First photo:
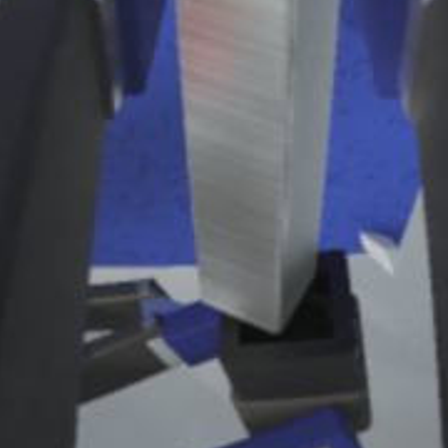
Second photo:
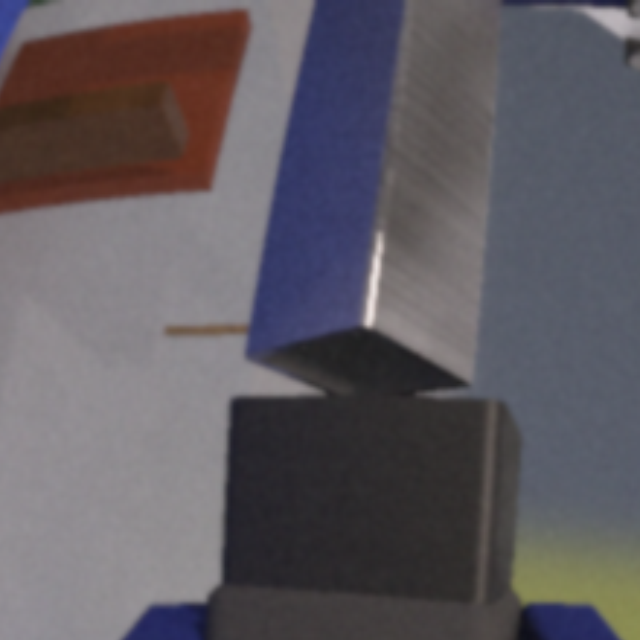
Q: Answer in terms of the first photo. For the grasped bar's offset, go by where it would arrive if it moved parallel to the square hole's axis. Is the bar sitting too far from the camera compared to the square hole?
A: Yes
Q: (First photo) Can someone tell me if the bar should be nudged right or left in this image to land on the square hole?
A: It should be nudged right.
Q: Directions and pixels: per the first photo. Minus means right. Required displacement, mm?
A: -5 mm
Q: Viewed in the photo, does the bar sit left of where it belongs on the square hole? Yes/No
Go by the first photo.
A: Yes
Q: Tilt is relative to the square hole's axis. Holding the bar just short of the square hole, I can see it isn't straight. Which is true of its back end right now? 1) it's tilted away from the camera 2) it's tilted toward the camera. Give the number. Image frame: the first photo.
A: 2
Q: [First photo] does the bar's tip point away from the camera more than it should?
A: yes
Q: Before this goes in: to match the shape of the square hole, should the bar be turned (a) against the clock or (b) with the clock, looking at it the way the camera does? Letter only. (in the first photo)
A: a
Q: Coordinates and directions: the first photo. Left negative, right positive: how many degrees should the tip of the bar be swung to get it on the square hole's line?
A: 9°
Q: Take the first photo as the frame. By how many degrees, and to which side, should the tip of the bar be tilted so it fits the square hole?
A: 9° to the right
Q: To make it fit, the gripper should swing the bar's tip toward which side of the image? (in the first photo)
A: Right
